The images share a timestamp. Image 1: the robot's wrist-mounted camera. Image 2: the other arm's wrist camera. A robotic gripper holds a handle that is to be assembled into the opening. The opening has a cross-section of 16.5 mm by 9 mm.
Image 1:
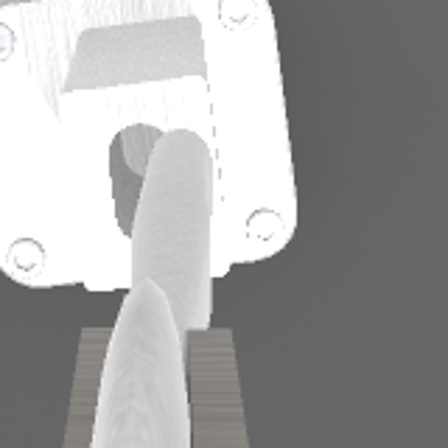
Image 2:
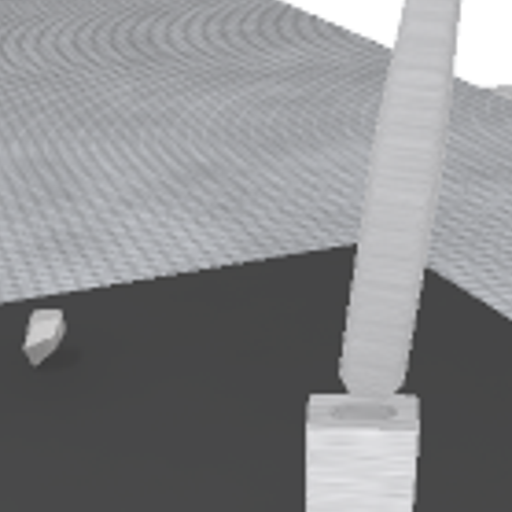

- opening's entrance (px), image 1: (144, 184)
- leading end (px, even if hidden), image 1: (181, 184)
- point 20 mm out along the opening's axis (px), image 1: (141, 226)
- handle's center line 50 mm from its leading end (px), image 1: (172, 261)
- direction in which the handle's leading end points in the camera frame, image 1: [0.03, -0.01, 1.00]
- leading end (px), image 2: (368, 394)
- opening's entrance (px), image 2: (362, 411)
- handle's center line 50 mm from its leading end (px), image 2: (404, 174)
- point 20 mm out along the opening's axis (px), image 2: (366, 333)
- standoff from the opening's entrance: 7.0 mm
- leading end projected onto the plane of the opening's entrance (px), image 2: (367, 421)
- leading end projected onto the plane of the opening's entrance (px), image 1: (181, 171)

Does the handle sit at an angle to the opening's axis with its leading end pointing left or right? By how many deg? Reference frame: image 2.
left, 6°

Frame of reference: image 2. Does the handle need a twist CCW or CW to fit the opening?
It needs an 8° twist CCW.

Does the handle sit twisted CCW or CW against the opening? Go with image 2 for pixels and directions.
It sits twisted 8° CW.

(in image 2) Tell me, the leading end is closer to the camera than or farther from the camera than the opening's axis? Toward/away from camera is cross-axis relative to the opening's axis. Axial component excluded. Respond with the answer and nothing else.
closer

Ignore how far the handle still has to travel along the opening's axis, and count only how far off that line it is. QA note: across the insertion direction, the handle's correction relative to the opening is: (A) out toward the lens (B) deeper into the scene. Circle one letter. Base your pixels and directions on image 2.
B

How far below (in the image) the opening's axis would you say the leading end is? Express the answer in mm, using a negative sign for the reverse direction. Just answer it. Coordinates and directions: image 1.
-1.8
